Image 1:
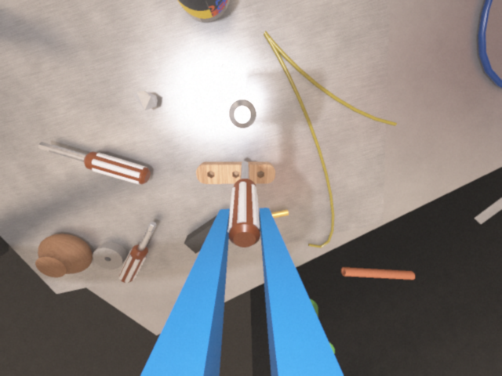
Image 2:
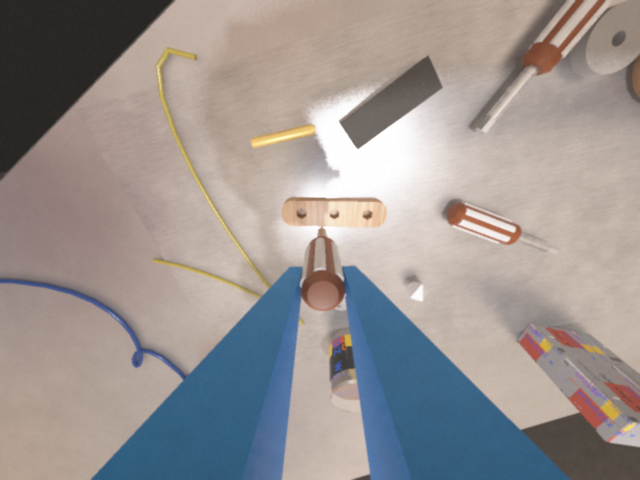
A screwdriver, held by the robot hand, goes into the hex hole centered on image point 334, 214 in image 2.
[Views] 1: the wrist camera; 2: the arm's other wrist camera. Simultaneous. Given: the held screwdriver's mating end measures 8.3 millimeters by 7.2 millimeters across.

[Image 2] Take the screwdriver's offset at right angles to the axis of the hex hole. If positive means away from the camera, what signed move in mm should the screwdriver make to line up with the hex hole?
-12.7 mm

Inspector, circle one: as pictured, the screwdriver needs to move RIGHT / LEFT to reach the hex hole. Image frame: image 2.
Right

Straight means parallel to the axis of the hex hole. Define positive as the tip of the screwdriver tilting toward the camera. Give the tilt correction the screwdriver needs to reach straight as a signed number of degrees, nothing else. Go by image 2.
8
